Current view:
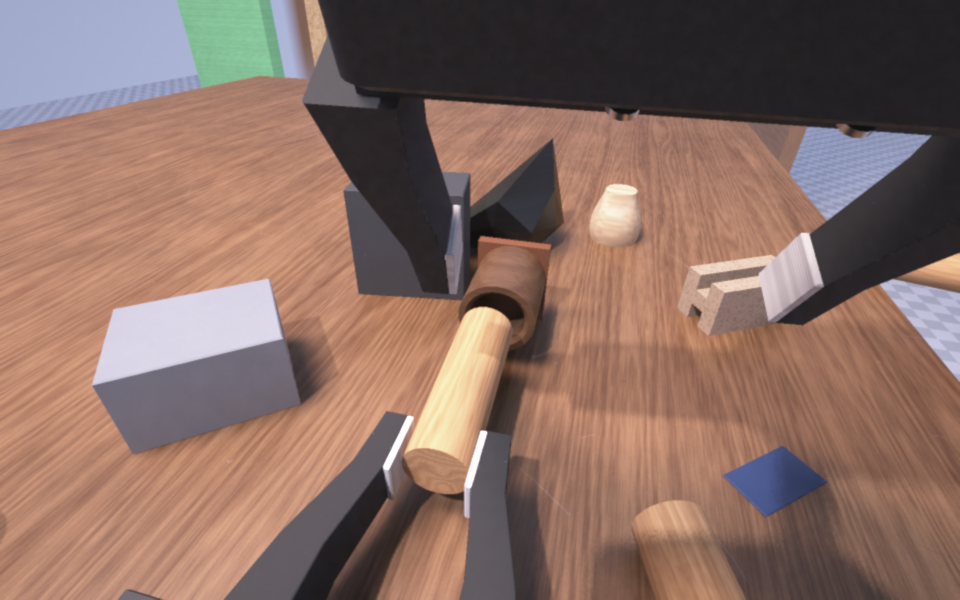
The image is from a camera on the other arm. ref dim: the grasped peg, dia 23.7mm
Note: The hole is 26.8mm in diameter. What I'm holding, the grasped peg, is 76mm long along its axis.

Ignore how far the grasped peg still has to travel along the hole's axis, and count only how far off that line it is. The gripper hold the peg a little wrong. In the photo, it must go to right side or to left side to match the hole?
Right side

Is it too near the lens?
Yes

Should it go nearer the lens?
No

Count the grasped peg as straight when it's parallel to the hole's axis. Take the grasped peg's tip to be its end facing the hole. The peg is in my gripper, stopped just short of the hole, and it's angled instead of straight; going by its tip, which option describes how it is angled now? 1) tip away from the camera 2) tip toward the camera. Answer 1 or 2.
2
